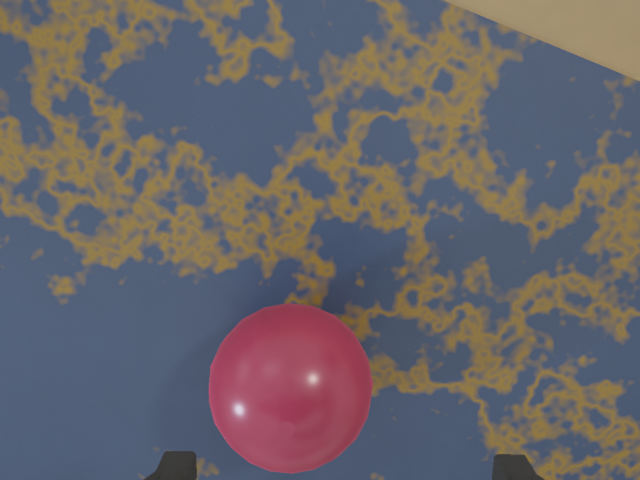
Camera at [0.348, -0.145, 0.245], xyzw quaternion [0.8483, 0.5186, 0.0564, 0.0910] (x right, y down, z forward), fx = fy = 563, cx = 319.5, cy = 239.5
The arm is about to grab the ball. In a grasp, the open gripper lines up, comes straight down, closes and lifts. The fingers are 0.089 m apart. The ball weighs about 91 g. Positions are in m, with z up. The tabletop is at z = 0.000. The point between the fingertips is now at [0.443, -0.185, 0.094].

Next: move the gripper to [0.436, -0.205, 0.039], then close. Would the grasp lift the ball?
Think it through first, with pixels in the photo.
Open fingertips: [174, 389] and [398, 391]
Their height above the table: 0.039 m
Way in: clear.
The fingers overlap it by 0.027 m from their tips.
Width at the pads: 0.064 m
Once gripped, the pads press on it about 10° from head-on.
Weight: about 91 g
Center of mass: [291, 385], 0.002 m horizontally from the middle of where it's gripped
The pads can hold that.
Answer: Yes.

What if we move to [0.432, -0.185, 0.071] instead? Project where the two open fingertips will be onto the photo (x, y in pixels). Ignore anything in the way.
[196, 399] and [459, 402]

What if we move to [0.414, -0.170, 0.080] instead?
[202, 345] and [486, 348]
